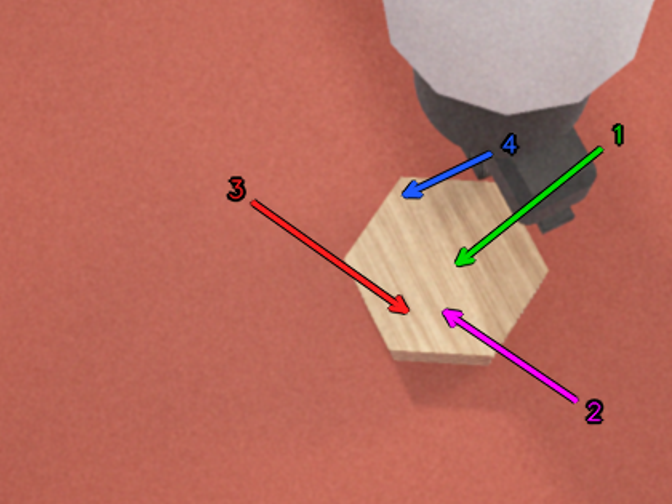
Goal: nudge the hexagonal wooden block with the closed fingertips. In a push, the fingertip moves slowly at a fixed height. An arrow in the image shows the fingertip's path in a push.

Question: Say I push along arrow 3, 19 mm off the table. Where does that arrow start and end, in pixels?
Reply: From (253, 202) to (405, 310)

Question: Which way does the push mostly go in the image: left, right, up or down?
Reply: right

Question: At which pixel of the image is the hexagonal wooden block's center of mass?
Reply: (446, 274)

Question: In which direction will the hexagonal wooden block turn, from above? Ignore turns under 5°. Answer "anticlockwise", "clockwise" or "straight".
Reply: anticlockwise
